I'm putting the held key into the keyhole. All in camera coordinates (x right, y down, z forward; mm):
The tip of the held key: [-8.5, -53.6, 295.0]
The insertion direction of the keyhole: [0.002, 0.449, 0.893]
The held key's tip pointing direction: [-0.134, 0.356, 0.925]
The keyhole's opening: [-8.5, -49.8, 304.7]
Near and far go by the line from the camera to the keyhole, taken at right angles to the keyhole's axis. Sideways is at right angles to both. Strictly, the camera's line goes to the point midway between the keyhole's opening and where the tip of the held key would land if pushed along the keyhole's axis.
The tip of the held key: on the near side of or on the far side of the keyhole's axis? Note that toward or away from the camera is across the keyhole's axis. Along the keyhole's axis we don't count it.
Near side

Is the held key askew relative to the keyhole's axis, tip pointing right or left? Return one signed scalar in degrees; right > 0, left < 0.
-7

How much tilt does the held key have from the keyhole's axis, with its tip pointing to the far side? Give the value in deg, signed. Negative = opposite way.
6
